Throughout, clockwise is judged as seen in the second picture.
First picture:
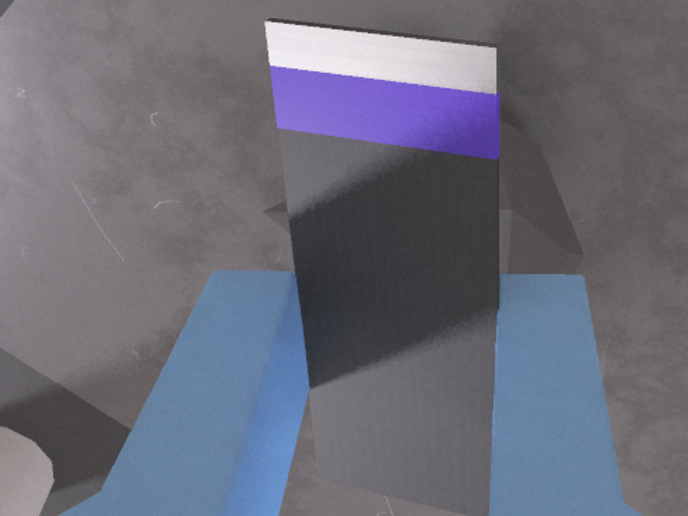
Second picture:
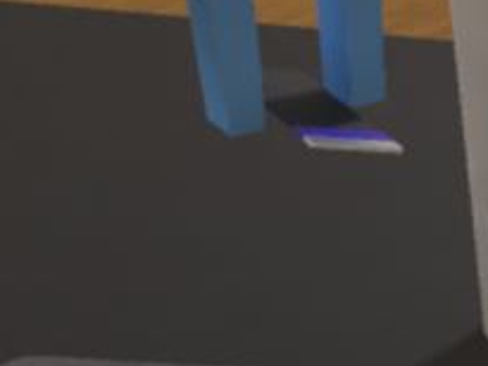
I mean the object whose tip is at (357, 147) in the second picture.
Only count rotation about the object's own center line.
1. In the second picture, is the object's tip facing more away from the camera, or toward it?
toward

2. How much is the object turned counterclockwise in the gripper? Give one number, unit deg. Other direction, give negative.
-18

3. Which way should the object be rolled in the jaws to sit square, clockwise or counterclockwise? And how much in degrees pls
counterclockwise, 18 degrees
